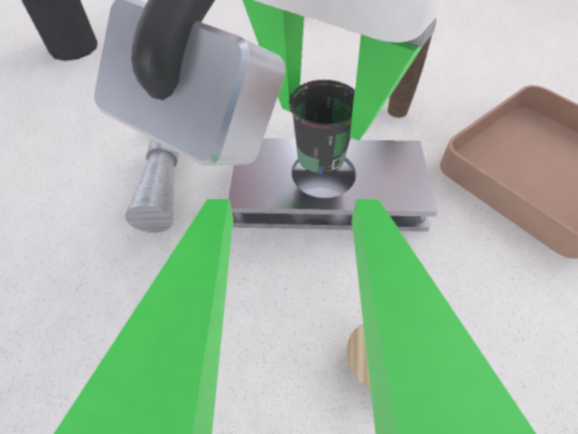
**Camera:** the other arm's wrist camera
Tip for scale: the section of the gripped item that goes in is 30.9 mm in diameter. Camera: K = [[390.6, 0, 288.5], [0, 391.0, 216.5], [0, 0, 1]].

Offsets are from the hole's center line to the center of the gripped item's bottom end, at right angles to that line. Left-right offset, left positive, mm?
2.6 mm
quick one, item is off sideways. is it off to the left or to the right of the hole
to the left
